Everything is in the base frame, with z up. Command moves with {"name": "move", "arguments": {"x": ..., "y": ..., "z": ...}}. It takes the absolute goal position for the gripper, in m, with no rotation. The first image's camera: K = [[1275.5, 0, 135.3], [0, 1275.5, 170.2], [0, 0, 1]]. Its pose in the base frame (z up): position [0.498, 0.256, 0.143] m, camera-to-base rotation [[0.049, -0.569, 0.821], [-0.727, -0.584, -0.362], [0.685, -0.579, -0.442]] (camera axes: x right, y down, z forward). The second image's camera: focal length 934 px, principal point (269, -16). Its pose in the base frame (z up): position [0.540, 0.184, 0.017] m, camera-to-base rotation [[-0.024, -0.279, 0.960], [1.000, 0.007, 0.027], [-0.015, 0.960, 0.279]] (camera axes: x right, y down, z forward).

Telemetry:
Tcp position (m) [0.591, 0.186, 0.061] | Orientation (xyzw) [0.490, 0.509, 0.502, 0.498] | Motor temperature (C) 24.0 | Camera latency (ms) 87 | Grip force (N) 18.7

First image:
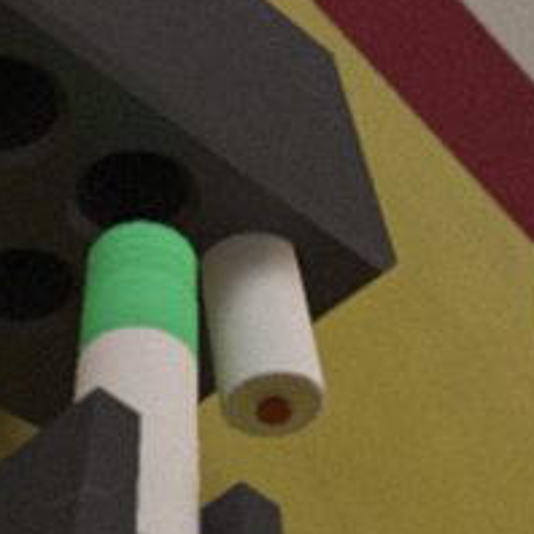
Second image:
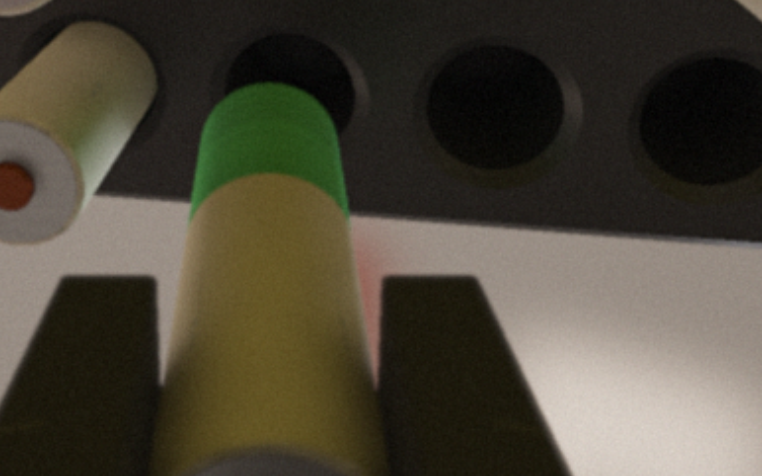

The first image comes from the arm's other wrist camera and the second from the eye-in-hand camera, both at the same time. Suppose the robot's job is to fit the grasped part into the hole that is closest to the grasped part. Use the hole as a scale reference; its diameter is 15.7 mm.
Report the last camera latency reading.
87 ms
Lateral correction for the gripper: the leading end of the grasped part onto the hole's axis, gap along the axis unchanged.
{"name": "move", "arguments": {"x": 0.591, "y": 0.187, "z": 0.061}}
